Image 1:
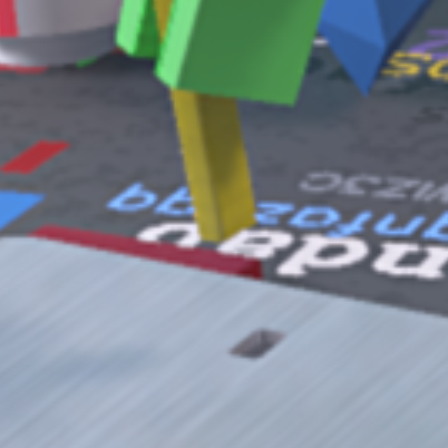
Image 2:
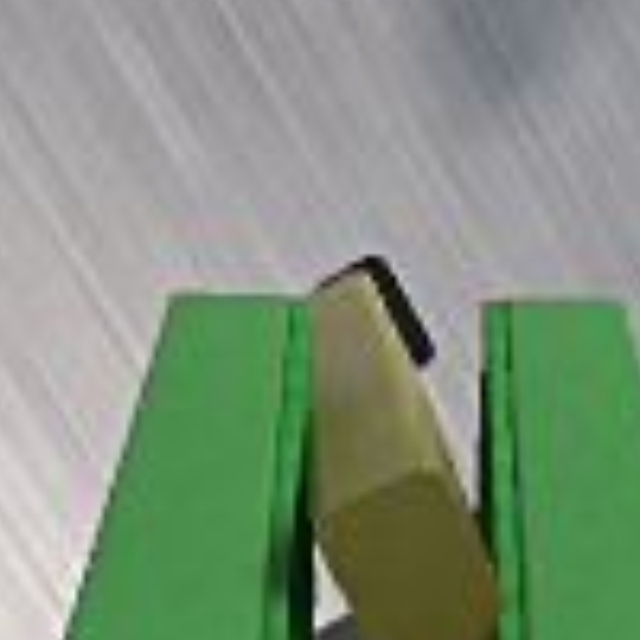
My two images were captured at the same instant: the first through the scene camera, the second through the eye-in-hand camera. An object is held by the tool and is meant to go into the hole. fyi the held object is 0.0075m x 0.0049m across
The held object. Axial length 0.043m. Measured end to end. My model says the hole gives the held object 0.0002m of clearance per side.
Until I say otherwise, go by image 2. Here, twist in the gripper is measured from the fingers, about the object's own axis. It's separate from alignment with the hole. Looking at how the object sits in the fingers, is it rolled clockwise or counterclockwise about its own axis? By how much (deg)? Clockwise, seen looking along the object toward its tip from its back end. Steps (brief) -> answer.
Across its tip, its midline runs from (314, 367) to (396, 327)
Square in the fingers, that would run from (309, 347) to (400, 347)
So it's rolled about 27° counterclockwise
Answer: Counterclockwise, 27°
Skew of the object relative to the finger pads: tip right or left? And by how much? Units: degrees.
Left, 4°
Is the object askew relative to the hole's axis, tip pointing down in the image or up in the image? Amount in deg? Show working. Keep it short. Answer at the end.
Tip at (355, 347)
30 mm back along its center line: (391, 488)
If it were straight, that would be at (362, 497)
The difference has a component of 8.3 px up in the image
At about 23.72 px/mm, that's 8.3 / 23.72 = 0.3 mm
Its back end leans asin(0.3 / 30) = 1° that way, so its tip points down in the image
Answer: Down, 1°
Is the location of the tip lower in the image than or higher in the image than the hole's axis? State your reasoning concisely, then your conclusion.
Tip at (355, 347), hole at (373, 324)
Gap along the axis ≈ 18.4 mm
Pushed straight in, it lands at (352, 287)
Its miss has a component of 37.0 px up in the image
Scale that way ≈ 15.76 px/mm
Offset = 37.0 / 15.76 = 2.3 mm
Answer: Higher
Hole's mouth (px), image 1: (257, 343)
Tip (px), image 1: (228, 229)
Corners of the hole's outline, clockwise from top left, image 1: (225, 353), (258, 327), (290, 334), (257, 360)
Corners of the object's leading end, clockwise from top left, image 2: (283, 306), (365, 265), (426, 388), (345, 428)
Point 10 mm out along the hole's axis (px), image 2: (376, 357)
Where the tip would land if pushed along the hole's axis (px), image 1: (246, 352)
